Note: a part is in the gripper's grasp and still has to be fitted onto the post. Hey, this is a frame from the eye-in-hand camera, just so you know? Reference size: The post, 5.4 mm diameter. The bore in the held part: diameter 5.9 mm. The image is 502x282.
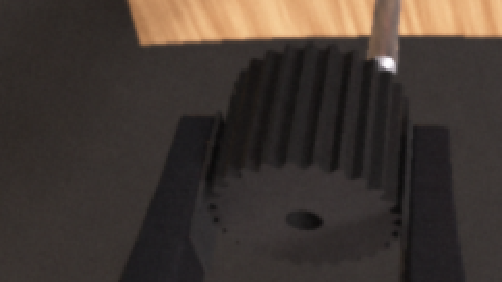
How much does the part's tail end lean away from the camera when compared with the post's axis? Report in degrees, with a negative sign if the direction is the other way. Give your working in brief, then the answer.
Leading end at (320, 104)
20 mm back along its center line: (306, 205)
If it were straight, that would be at (305, 192)
The difference has a component of 13.4 px further from the camera
At about 4.33 px/mm, that's 13.4 / 4.33 = 3.1 mm
Its tail end leans asin(3.1 / 20) = 9° that way, so its leading end points nearer to the camera
Final answer: 9
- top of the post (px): (380, 72)
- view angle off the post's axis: 39°
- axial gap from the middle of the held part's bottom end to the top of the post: 10.0 mm
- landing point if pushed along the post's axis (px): (327, 68)
